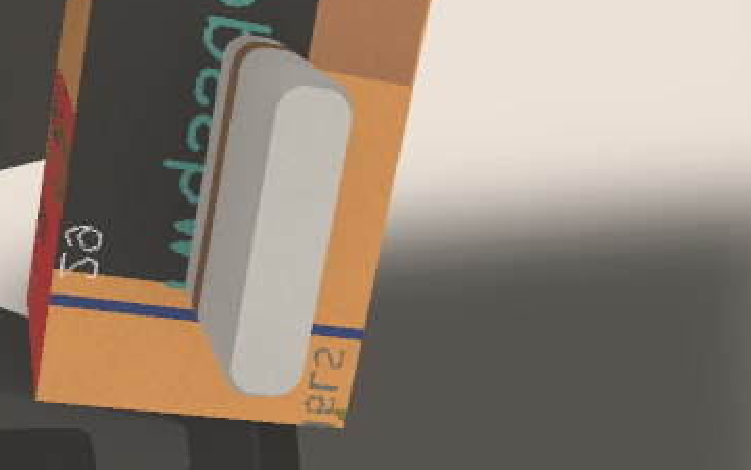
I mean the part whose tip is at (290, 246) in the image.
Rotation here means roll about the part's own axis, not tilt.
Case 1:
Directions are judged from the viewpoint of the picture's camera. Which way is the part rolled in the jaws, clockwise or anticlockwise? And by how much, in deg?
17 deg clockwise

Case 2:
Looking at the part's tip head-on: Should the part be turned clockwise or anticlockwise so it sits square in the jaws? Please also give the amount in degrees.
17 deg anticlockwise

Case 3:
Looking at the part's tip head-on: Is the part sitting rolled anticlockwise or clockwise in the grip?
clockwise

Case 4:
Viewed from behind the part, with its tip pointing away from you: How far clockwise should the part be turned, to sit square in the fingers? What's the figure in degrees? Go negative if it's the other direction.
17
